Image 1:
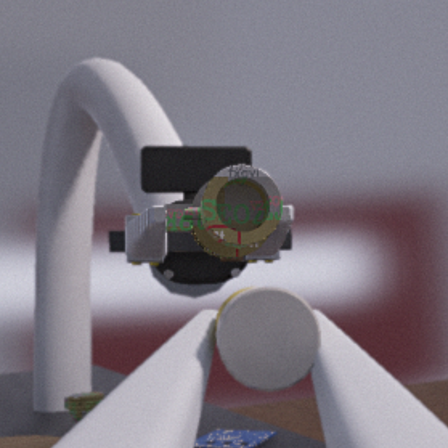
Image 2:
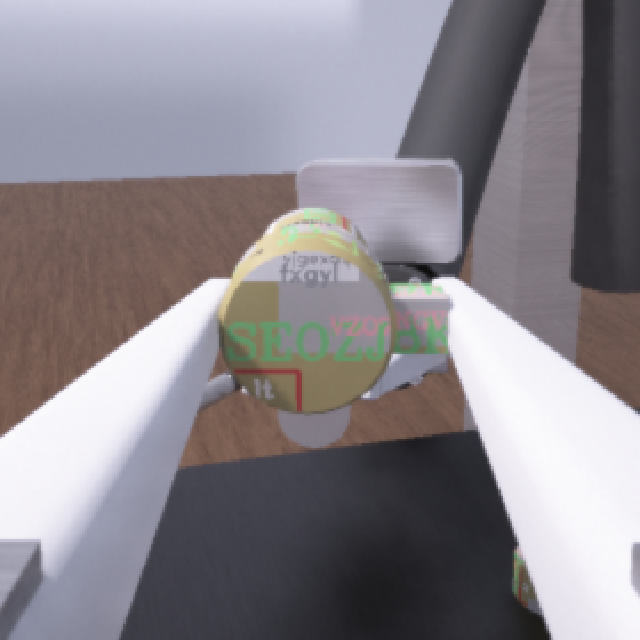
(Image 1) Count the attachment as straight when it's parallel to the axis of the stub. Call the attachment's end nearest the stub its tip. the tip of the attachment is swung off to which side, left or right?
right

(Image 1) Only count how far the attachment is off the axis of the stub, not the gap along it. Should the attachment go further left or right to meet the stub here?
right

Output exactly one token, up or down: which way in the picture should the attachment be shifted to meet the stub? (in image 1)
down

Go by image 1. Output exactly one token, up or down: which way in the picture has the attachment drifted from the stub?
up
